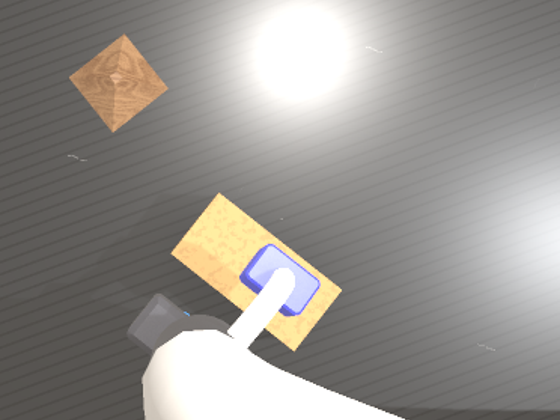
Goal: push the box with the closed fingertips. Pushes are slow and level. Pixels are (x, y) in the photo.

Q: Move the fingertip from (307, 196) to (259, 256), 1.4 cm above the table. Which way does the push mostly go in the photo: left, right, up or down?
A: down

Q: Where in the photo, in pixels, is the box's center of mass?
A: (252, 269)

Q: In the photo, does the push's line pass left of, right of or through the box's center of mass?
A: Through it

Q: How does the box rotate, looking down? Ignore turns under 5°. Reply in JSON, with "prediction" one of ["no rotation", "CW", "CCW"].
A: {"prediction": "no rotation"}
